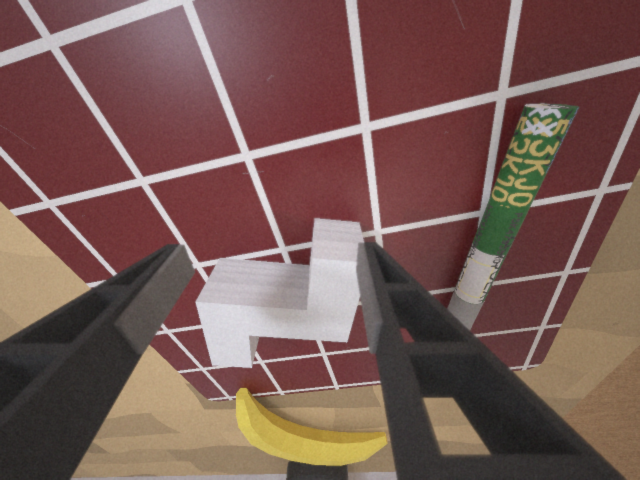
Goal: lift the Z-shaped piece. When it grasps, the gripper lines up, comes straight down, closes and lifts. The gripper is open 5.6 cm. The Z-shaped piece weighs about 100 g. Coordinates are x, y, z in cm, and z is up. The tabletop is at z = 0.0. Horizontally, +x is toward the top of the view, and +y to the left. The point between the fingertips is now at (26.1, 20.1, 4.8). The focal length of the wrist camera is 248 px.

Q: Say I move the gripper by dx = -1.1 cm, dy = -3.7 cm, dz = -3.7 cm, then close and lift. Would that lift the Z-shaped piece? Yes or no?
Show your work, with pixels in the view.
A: Open fingertips: (306, 228) and (421, 227)
Their height above the table: 1.1 cm
Way in: clear.
The fingers overlap it by 2.3 cm from their tips.
They only catch its edge, so the first finger pushes it aside.
Answer: No

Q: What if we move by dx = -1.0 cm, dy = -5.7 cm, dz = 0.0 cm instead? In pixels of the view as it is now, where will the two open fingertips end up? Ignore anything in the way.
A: (355, 280) and (513, 279)

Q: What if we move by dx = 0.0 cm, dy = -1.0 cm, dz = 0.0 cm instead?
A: (221, 258) and (388, 256)

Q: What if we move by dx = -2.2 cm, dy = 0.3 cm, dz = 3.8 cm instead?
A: (141, 414) and (355, 414)

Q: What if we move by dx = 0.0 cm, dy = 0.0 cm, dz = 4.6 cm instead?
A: (80, 413) and (385, 414)

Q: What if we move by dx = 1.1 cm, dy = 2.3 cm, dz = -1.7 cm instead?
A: (140, 206) and (290, 205)

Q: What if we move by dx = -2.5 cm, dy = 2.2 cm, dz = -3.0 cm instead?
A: (187, 260) and (301, 259)

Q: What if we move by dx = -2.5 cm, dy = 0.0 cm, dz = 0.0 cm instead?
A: (210, 308) and (351, 307)
